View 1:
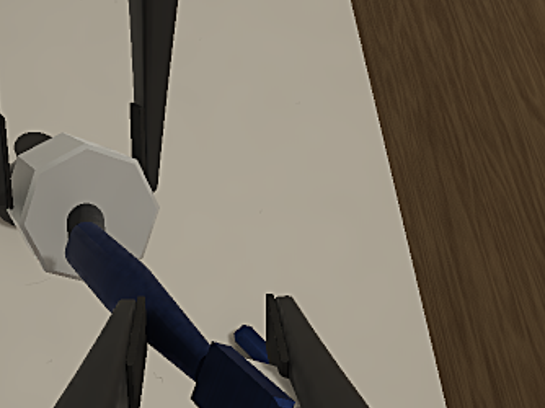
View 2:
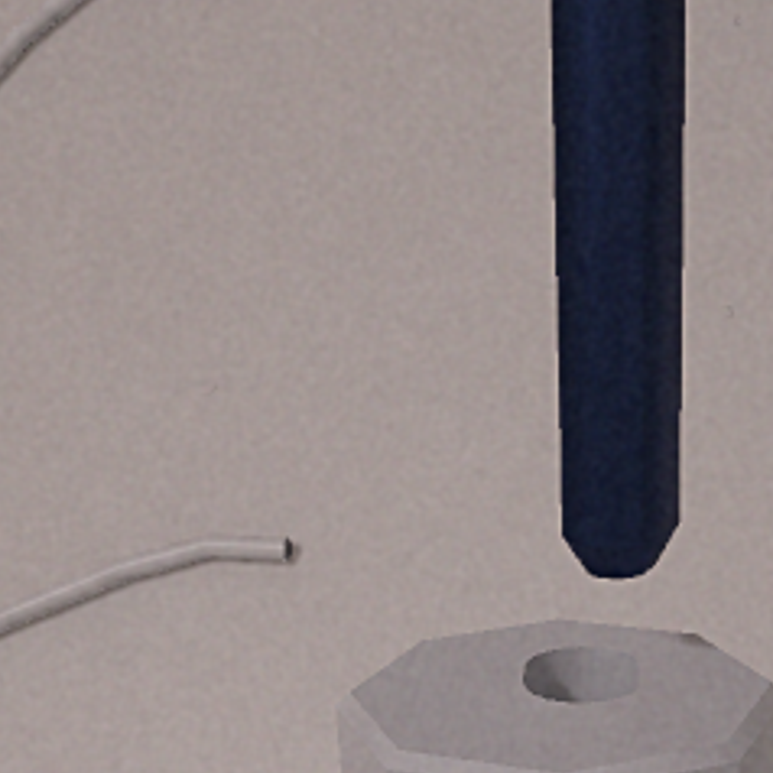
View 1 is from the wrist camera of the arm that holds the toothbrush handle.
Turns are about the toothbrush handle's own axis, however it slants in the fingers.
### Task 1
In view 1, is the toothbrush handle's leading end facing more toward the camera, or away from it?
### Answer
Away

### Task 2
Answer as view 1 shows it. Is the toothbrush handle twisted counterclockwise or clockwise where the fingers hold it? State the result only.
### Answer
Clockwise

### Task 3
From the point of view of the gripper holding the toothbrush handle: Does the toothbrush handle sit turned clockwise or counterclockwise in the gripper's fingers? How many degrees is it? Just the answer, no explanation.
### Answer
Clockwise, 23 degrees

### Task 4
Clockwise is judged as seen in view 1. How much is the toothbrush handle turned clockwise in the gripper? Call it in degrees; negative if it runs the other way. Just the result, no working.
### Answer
23
